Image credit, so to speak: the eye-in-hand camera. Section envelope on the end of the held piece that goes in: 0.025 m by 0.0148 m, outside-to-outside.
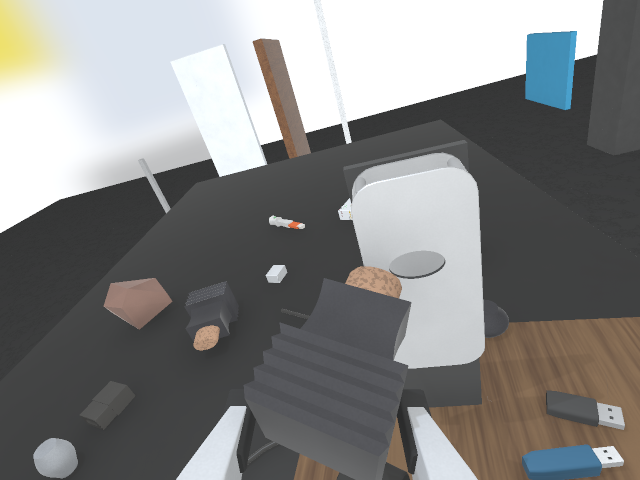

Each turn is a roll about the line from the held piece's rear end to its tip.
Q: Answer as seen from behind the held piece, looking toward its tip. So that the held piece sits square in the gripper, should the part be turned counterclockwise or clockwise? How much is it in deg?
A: clockwise, 3°
